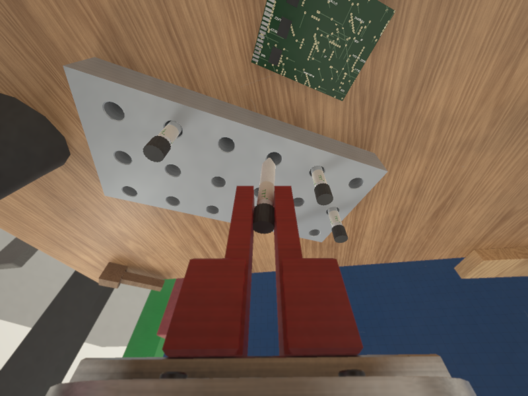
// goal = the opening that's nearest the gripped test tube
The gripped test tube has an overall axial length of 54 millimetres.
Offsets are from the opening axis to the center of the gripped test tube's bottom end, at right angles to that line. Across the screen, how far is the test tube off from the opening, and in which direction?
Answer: 3 mm to the left
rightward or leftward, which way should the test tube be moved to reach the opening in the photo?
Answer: rightward
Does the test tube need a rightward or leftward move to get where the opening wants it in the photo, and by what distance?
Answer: Rightward, 3 mm
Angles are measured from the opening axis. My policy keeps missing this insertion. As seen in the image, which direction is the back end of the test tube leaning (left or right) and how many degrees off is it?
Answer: Left, 3 degrees
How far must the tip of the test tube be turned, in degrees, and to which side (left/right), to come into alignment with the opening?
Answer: 3 degrees, left
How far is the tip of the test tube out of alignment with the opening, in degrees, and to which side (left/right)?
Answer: 3 degrees, right
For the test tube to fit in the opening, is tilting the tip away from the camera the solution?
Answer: Yes
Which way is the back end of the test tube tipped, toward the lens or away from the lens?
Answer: Away from the lens
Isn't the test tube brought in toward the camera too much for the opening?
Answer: Yes
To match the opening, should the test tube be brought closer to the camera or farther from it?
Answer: Farther
